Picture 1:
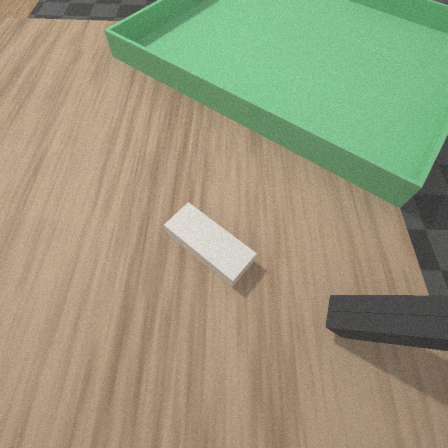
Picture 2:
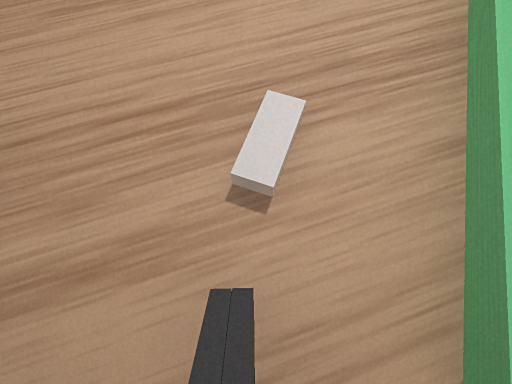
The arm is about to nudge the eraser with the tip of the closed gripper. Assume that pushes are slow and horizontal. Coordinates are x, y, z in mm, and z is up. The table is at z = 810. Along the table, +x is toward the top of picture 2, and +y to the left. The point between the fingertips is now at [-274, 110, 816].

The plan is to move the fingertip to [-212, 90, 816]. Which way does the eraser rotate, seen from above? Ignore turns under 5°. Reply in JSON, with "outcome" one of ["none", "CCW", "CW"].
{"outcome": "CCW"}

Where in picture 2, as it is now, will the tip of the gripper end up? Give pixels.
[275, 172]

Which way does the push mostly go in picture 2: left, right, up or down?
up

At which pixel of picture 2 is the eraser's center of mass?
[270, 141]

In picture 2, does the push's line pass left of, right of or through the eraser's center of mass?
Right of it
